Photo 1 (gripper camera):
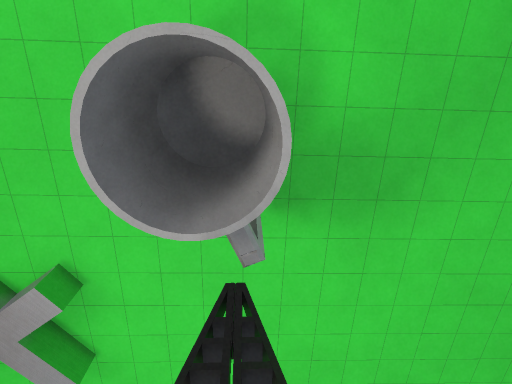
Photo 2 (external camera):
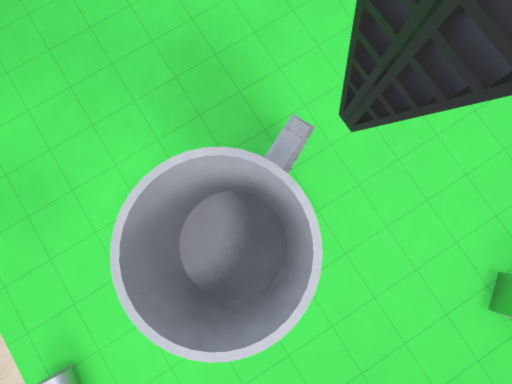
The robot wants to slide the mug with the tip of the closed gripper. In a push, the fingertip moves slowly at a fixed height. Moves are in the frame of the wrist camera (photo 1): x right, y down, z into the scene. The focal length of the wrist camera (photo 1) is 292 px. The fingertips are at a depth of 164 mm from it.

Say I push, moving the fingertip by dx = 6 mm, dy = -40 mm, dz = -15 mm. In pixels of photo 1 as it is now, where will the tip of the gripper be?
(244, 220)

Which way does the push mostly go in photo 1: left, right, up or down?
up

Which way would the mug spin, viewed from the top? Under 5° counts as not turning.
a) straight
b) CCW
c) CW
b
